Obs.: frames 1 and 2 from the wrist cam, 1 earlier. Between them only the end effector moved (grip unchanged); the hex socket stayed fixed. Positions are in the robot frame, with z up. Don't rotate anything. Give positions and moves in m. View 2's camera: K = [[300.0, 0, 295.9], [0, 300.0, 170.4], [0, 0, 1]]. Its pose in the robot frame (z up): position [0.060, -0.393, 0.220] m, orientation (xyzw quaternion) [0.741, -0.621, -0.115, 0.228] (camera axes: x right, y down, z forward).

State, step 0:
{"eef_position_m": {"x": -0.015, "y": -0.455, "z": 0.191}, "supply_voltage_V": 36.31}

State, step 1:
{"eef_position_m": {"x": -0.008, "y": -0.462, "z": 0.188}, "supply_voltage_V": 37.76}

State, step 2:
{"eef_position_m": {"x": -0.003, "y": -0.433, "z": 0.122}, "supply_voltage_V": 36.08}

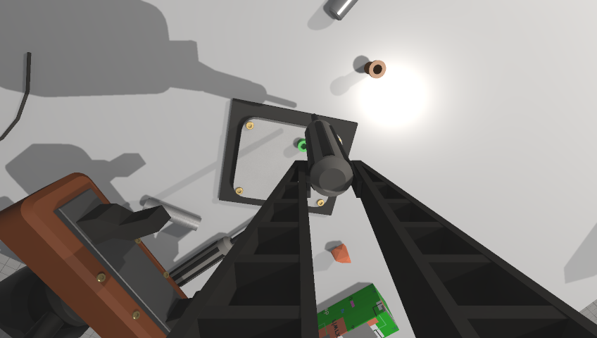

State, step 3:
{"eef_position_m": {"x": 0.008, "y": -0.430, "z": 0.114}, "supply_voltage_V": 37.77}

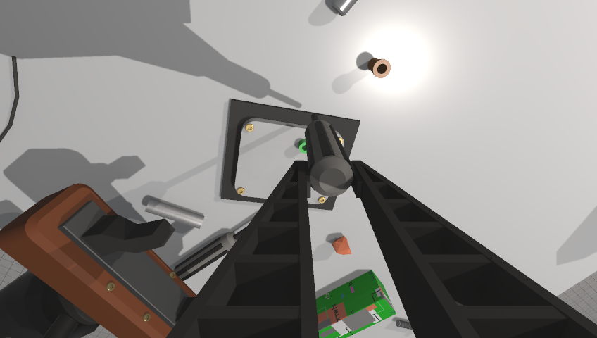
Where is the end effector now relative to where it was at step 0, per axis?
{"x": 0.023, "y": 0.025, "z": -0.077}

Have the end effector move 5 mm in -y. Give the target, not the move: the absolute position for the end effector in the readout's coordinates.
{"x": 0.008, "y": -0.435, "z": 0.114}
